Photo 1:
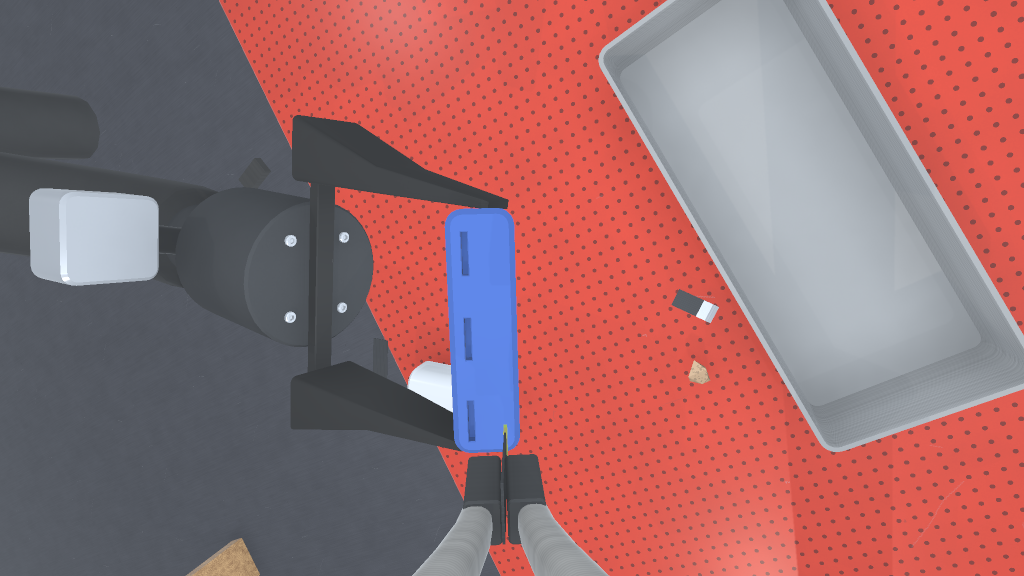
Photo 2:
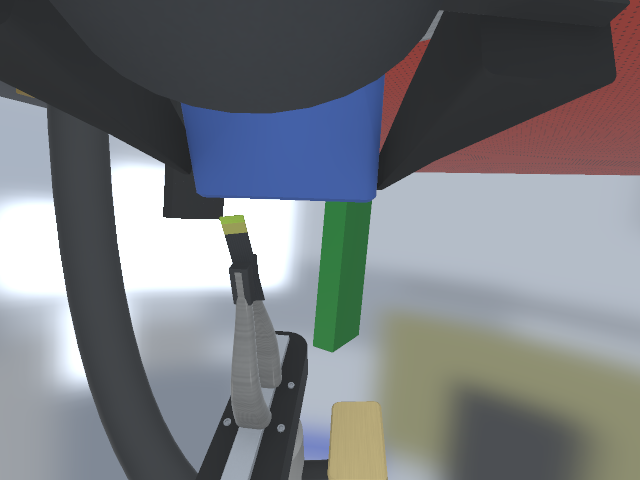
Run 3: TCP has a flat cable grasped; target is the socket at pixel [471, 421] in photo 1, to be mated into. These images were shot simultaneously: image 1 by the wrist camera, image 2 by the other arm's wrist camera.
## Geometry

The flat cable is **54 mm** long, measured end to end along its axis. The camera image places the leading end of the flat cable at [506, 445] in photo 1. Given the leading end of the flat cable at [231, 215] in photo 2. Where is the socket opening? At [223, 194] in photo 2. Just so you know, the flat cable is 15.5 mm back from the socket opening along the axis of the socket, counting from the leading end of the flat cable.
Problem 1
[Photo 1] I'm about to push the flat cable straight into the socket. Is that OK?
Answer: No. Swing the flat cable's back end 2.1 degrees to the right and 8.2 degrees further from the camera, pivoting on its leading end. Move the flat cable 11.6 mm to the left and 1.6 mm nearer to the camera. Then push it straight in.

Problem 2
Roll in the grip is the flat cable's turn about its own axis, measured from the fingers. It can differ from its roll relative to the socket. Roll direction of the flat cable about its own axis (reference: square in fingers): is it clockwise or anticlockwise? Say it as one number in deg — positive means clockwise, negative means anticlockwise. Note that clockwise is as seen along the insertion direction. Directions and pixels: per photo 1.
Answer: 0.1
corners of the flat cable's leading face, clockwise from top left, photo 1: [503, 424], [507, 424], [508, 466], [505, 466]
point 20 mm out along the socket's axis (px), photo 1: [468, 446]
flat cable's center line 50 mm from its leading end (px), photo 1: [503, 507]
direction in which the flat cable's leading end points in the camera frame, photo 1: [0.00, 0.01, 1.00]
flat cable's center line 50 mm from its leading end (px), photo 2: [252, 295]
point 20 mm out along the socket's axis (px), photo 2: [228, 232]
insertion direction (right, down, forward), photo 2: [-0.01, -0.90, -0.44]
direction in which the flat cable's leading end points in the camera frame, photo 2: [-0.15, -0.91, -0.39]
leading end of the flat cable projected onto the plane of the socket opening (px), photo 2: [227, 187]
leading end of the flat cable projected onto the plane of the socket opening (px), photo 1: [505, 426]
